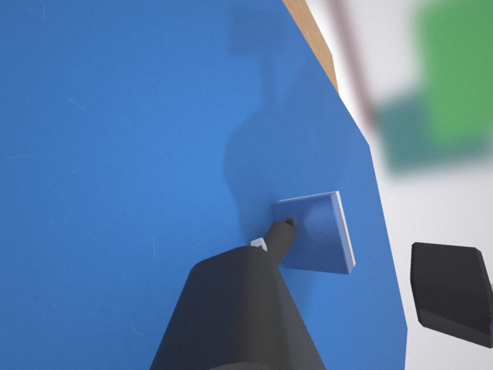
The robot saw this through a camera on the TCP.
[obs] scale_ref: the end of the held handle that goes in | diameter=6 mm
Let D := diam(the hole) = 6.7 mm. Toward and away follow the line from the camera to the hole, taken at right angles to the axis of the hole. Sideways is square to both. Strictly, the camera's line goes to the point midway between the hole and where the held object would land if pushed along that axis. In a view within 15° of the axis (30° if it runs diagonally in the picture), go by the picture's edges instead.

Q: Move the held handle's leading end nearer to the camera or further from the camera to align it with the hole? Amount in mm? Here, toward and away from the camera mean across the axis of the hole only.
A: further, 0.2 mm
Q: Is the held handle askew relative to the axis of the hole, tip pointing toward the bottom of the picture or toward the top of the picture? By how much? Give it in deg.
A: up, 19.9 degrees
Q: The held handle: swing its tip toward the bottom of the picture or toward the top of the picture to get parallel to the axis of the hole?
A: down
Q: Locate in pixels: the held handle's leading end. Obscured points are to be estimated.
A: (288, 222)
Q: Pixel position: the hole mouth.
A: (288, 222)
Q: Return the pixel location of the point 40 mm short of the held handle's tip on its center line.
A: (271, 250)
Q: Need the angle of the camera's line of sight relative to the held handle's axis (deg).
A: 44.9 degrees
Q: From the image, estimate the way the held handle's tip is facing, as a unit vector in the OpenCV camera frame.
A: [0.51, -0.47, 0.72]
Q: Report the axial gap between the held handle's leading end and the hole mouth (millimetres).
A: 1.1 mm
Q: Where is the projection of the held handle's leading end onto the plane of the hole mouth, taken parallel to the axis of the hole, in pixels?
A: (288, 222)
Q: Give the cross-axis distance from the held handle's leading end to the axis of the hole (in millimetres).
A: 0.2 mm
